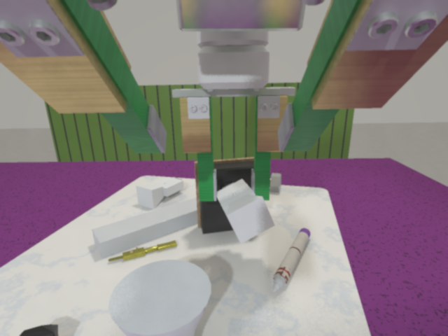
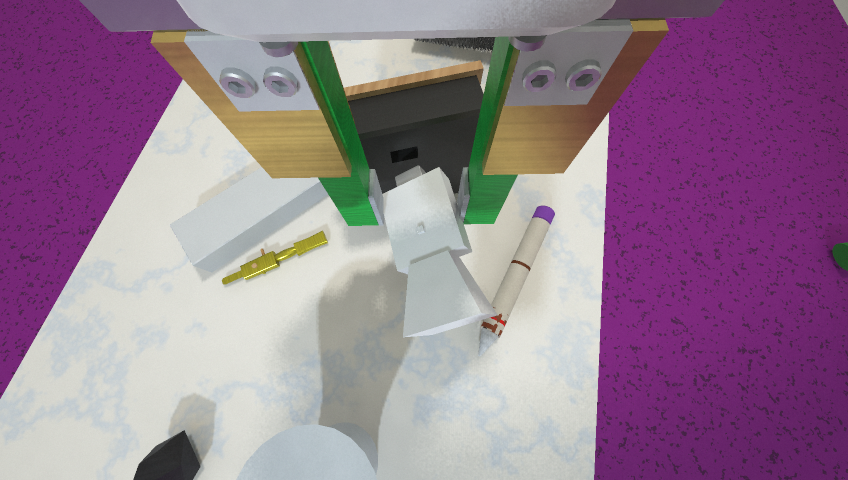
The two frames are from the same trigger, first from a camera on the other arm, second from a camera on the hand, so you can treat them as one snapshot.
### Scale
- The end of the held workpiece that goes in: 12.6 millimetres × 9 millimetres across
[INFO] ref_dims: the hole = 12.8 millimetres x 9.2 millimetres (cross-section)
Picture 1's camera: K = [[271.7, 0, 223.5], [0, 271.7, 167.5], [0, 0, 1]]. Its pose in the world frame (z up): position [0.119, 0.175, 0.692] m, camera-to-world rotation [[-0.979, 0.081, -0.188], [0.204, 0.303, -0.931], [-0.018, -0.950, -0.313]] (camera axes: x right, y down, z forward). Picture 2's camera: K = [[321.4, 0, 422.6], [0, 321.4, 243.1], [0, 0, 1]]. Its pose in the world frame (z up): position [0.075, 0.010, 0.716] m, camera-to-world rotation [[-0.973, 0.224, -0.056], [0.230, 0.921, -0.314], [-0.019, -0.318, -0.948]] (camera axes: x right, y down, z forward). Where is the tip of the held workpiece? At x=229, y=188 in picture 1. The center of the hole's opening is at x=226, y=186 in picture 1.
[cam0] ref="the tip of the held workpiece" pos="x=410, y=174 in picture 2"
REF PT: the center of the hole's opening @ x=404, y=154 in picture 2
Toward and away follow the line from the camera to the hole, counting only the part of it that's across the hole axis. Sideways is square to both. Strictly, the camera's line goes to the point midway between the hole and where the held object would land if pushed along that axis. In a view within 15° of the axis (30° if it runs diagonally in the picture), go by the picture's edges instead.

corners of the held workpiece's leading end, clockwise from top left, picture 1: x=222, y=188, x=233, y=182, x=236, y=189, x=225, y=195
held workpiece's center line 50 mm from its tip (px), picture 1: x=244, y=210
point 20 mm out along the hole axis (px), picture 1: x=230, y=193
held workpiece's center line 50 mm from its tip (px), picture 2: x=440, y=280
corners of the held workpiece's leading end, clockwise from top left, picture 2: x=395, y=176, x=418, y=164, x=426, y=173, x=403, y=184
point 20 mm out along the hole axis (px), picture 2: x=414, y=192
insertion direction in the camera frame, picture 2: [-0.23, -0.92, 0.31]
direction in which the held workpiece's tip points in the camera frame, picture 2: [-0.25, -0.91, 0.34]
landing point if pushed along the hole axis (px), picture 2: x=405, y=152
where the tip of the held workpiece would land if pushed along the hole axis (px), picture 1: x=226, y=184
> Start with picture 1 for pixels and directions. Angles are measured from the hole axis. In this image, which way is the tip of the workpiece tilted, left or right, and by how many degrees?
Left, 2 degrees
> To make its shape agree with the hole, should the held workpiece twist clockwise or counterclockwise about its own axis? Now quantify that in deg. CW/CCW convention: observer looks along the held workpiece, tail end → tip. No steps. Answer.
clockwise, 23°
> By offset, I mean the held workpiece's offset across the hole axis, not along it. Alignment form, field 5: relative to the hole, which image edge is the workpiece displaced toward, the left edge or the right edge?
Right edge
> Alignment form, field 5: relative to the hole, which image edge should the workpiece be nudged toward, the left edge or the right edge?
Left edge
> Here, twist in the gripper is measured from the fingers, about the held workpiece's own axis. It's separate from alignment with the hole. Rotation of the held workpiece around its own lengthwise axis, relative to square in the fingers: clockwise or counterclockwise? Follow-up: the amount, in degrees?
counterclockwise, 23°
